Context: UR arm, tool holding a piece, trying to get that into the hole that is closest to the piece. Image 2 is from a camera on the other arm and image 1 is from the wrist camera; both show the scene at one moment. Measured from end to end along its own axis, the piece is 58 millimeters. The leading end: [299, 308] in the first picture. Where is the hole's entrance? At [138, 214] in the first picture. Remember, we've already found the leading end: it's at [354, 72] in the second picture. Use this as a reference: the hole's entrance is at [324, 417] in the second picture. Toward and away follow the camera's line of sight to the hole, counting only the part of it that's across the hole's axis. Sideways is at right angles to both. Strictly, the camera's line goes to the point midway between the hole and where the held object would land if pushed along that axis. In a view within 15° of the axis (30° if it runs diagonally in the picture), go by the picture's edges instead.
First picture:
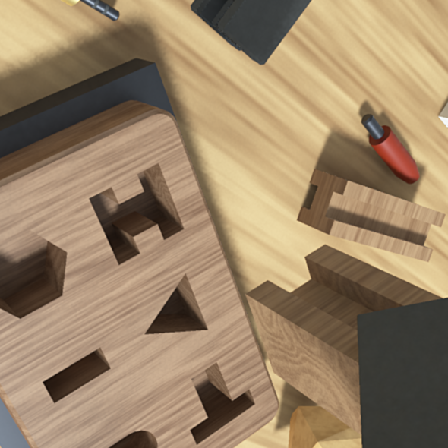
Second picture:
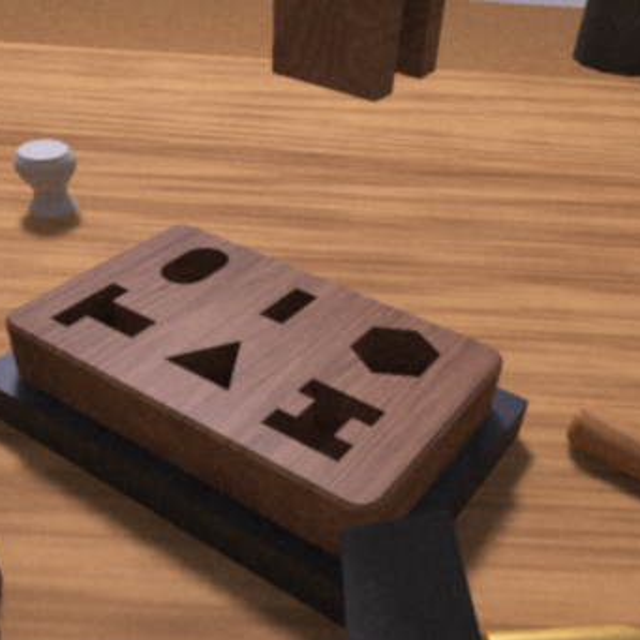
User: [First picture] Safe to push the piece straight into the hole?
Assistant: Yes. It's lined up and straight, so guide it straight in.
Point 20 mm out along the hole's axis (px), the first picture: [168, 232]
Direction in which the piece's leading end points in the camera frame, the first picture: [-0.61, -0.28, 0.74]
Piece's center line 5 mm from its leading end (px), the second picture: [357, 43]
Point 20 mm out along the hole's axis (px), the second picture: [329, 354]
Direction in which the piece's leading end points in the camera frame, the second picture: [-0.05, 0.74, 0.67]
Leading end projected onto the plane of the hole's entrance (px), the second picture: [324, 417]
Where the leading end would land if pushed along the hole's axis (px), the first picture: [138, 214]
